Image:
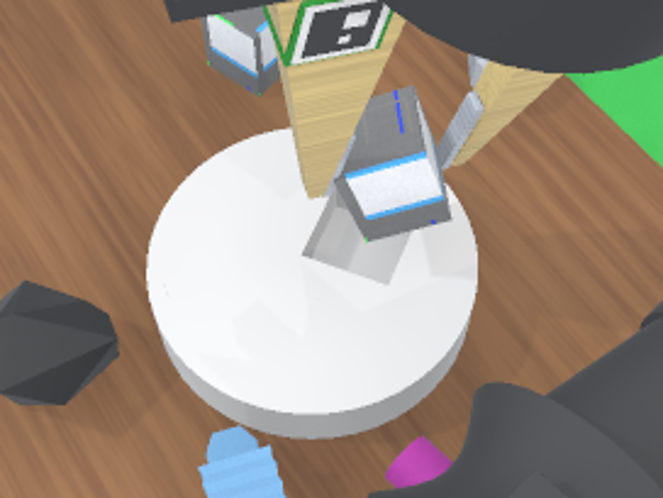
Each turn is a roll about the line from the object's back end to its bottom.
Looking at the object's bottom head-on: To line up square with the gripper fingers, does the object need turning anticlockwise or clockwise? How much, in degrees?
clockwise, 16.8 deg
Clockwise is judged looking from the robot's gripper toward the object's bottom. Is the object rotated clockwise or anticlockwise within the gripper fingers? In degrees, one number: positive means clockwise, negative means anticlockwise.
16.8
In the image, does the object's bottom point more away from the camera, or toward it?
away
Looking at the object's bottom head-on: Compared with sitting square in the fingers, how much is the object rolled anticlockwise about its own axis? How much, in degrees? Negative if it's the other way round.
16.8
